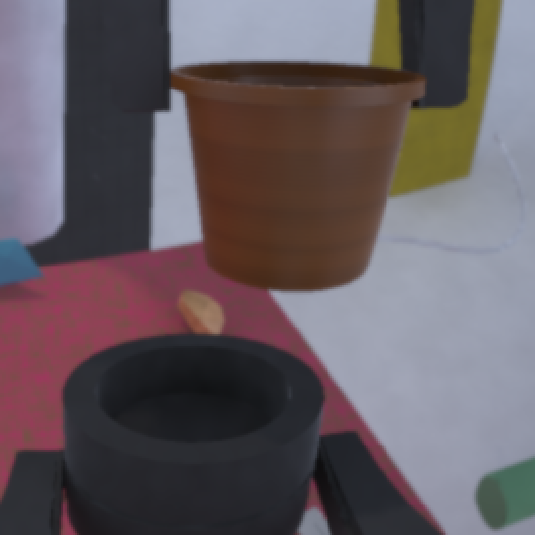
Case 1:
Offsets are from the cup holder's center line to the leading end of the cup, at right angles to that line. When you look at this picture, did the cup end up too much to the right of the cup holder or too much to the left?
right
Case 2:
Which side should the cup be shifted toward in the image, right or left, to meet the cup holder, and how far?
Left, 12.5 mm
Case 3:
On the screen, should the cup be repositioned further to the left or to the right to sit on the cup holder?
It should be repositioned further to the left.
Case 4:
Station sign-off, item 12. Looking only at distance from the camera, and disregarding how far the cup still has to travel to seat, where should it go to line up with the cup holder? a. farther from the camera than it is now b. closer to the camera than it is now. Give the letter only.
a
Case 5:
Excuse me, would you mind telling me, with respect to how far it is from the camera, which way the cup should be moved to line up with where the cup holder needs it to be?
Farther from the camera
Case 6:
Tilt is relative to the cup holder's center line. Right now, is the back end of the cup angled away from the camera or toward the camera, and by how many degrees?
Toward the camera, 3 degrees
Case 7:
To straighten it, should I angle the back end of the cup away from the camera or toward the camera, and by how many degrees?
Away from the camera, 3 degrees
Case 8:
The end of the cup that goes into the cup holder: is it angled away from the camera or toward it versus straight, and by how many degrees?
Away from the camera, 3°
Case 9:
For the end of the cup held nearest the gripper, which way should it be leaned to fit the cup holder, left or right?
left
